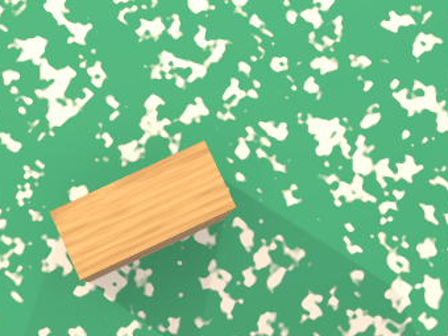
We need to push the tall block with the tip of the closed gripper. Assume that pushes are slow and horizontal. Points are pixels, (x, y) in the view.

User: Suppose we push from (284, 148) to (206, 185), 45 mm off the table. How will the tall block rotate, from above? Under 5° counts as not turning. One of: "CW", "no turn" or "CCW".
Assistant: no turn
